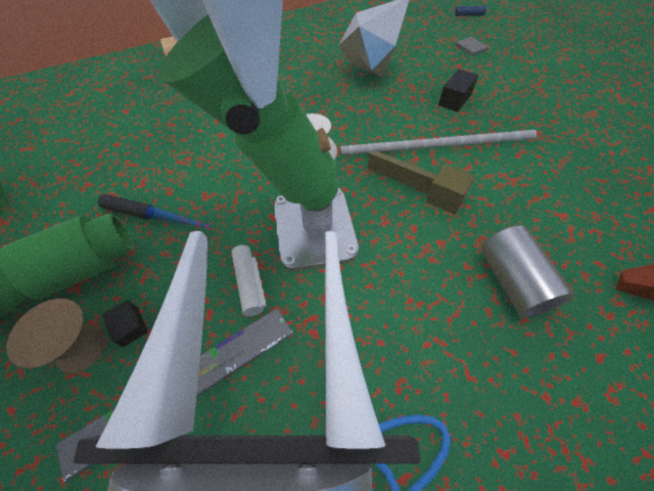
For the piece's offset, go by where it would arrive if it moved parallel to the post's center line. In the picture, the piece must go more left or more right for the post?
More left
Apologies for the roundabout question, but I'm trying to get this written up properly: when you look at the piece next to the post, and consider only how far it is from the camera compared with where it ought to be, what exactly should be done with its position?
Move it farther from the camera
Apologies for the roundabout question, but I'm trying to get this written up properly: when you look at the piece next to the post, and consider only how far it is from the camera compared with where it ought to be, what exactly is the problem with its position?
It's too close to the camera
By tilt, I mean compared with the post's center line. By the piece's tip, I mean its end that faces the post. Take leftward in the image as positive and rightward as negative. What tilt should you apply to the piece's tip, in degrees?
24°
